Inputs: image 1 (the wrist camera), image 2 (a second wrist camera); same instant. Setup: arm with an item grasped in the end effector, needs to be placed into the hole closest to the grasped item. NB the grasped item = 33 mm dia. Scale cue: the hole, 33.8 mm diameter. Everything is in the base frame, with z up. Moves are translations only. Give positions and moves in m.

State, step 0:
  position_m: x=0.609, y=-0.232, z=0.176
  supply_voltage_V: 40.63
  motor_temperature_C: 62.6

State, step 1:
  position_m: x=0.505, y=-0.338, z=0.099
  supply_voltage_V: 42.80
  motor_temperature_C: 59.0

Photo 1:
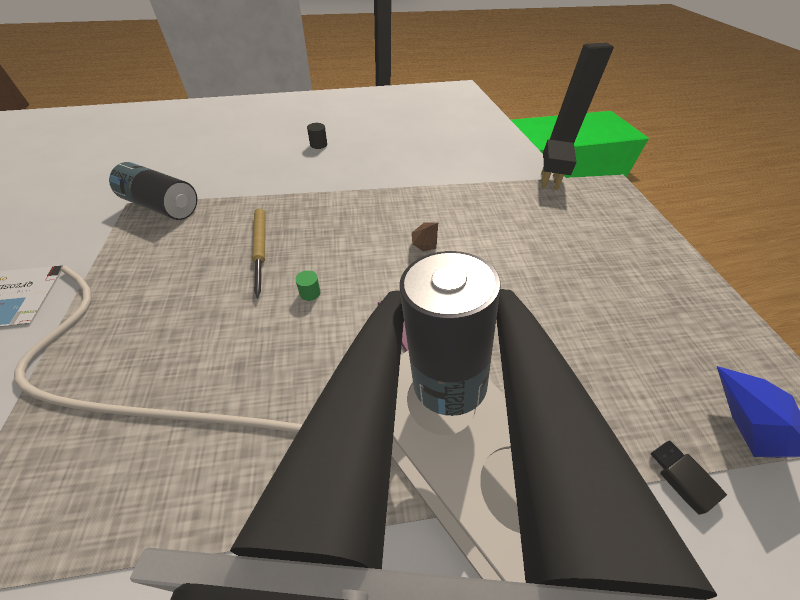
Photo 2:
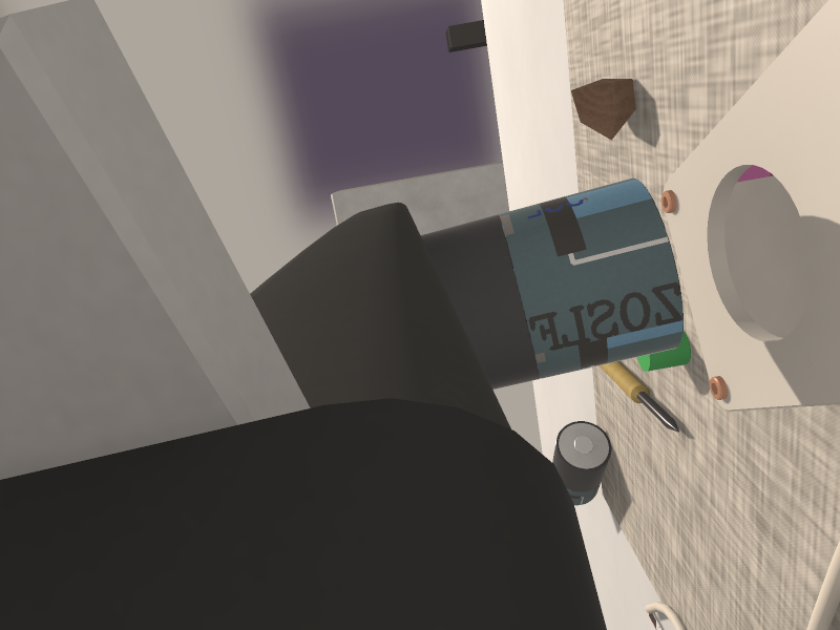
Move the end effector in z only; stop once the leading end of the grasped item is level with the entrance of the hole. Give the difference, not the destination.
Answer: x=0.000, y=0.000, z=-0.019

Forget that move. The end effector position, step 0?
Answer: x=0.609, y=-0.232, z=0.176
